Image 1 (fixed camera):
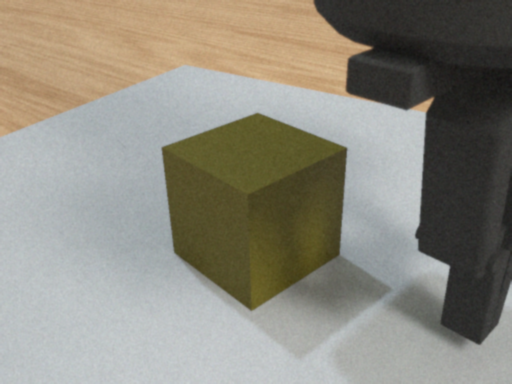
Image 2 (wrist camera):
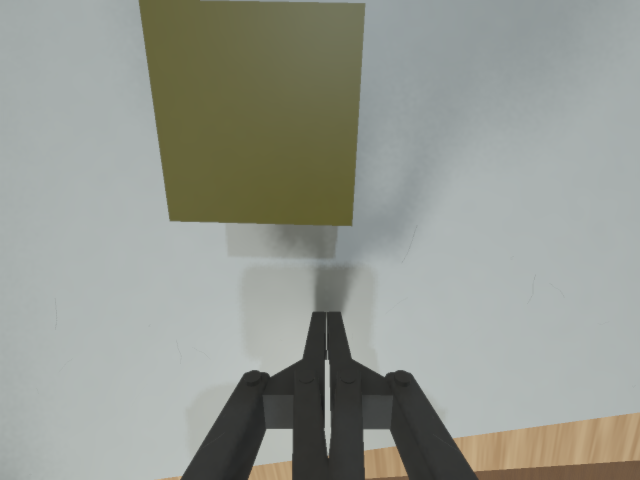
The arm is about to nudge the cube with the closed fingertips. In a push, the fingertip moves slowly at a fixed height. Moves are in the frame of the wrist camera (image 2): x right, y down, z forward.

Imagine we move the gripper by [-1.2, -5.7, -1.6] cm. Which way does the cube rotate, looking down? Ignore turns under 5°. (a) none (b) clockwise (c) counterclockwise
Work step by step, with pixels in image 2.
The push goes from [326, 324] to [294, 182].
In image 2, it goes mostly up.
The center of mass is at [275, 135]. Projected to the push's height, it's at [283, 140].
The push's line passes through the center of mass.
Pushing up, through the center of mass, slides it with almost no turn.
Answer: a

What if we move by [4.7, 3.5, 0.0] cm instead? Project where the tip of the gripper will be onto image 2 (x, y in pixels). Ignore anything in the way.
[436, 406]
